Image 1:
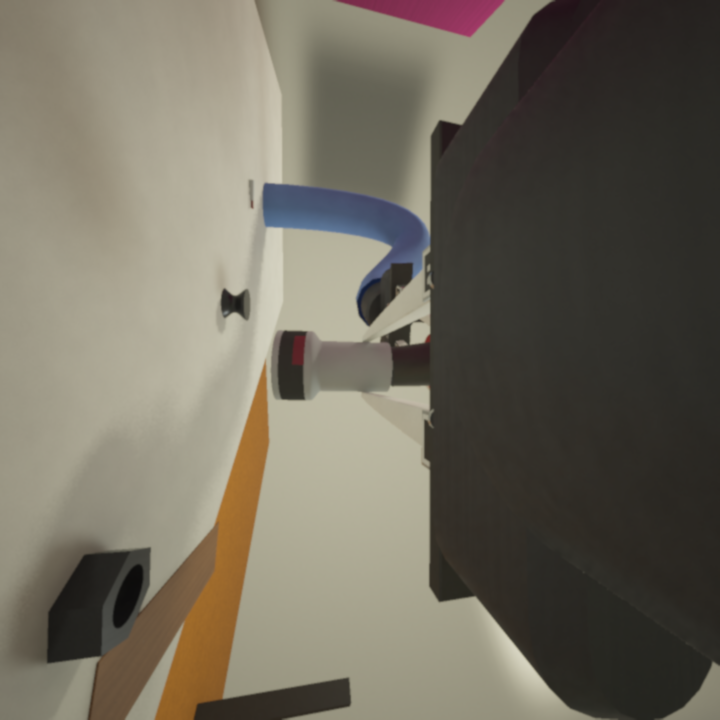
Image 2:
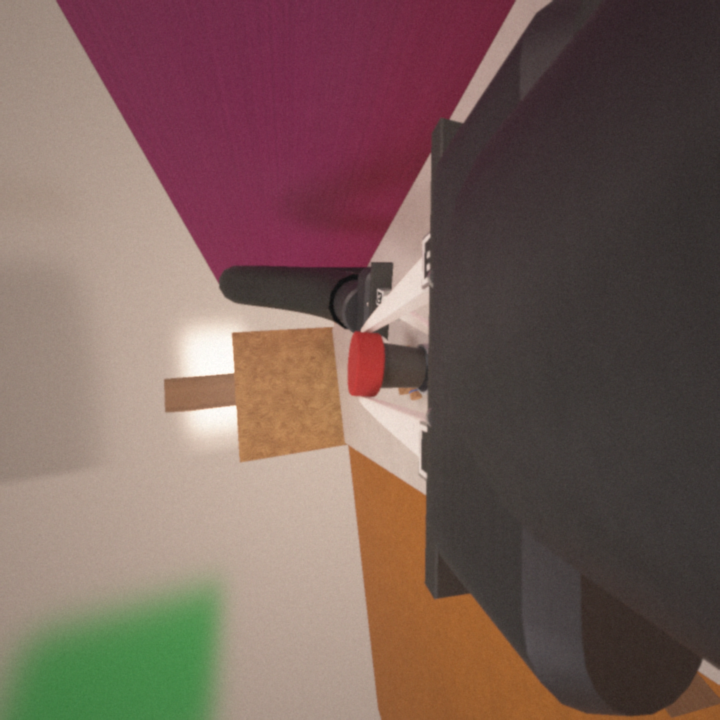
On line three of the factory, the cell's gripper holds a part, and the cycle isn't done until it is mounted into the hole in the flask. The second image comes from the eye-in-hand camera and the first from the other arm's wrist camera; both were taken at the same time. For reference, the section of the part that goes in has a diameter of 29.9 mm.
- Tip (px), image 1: (390,367)
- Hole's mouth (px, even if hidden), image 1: (387,367)
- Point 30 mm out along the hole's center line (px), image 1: (429,368)
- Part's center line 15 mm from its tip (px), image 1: (411,365)
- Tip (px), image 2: (417,367)
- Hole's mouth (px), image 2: (421,369)
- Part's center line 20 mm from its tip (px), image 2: (389,365)
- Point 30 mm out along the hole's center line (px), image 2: (377,371)
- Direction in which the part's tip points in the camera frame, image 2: [0.98, 0.07, 0.18]
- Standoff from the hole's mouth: 1.5 mm
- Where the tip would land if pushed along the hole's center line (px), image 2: (419,367)
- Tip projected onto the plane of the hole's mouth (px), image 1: (388,367)

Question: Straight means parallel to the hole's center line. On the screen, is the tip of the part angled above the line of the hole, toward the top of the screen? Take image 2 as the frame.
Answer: No

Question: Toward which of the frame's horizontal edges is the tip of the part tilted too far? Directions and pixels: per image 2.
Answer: Toward the bottom edge

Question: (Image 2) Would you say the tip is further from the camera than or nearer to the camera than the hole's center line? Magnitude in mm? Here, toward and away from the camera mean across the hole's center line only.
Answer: 1.9 mm further

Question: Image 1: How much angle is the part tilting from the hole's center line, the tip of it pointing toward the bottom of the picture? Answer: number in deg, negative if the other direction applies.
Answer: 6

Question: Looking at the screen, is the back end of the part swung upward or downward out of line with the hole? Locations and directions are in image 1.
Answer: upward
